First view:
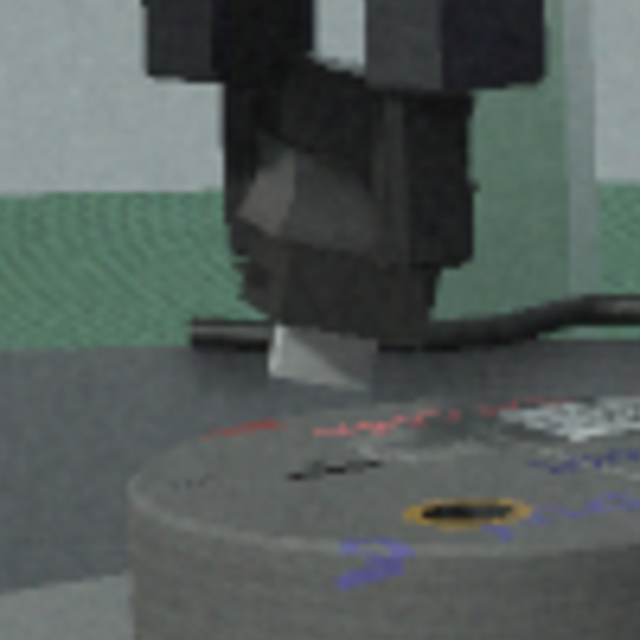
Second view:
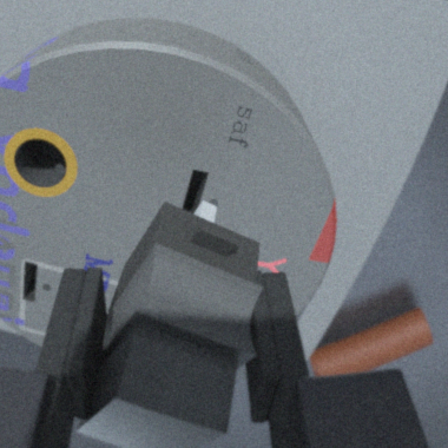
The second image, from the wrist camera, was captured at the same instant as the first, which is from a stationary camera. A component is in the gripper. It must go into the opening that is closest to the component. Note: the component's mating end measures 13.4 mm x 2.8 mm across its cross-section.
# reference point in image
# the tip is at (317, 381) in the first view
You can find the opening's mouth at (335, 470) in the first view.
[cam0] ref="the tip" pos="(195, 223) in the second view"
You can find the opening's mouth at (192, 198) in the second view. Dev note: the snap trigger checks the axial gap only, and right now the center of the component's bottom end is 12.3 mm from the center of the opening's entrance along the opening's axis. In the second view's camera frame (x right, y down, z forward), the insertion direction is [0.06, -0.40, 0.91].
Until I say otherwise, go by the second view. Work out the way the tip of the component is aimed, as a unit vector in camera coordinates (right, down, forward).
[0.21, -0.58, 0.79]
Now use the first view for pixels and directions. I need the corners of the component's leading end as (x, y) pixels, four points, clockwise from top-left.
(269, 372), (358, 386), (364, 391), (275, 376)
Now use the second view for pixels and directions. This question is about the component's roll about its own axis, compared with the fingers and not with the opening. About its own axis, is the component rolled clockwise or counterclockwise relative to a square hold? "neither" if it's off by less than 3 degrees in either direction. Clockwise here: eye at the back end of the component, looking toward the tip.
clockwise
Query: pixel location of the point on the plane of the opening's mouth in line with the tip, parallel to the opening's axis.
(195, 190)
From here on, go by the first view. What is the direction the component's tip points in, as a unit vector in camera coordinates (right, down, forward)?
[-0.22, 0.96, 0.15]
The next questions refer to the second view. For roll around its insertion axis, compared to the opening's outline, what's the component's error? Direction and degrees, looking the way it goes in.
Clockwise 11.9°
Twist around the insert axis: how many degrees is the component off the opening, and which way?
11.9°, clockwise
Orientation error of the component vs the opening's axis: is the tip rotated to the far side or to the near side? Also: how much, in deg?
12.1 degrees to the near side
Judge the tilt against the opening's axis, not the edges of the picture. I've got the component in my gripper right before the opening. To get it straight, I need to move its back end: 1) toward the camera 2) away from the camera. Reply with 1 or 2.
1
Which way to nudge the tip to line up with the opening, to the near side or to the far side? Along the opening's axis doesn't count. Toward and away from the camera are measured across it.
far side
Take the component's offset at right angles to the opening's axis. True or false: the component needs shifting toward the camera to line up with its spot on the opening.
False
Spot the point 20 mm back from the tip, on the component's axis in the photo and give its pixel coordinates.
(174, 310)
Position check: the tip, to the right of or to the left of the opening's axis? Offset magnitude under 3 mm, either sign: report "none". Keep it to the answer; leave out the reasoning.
none
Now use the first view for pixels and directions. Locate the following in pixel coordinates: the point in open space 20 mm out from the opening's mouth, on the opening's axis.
(329, 322)
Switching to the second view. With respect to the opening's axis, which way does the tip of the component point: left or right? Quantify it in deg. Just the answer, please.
8.4 degrees right
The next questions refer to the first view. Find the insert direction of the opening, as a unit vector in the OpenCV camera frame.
[0.03, 0.98, 0.20]
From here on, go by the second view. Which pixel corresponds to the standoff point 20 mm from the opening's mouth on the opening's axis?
(191, 257)
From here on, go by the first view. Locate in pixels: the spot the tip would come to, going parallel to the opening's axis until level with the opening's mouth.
(320, 472)
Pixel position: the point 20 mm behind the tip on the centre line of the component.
(349, 235)
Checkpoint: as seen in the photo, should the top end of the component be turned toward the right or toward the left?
left
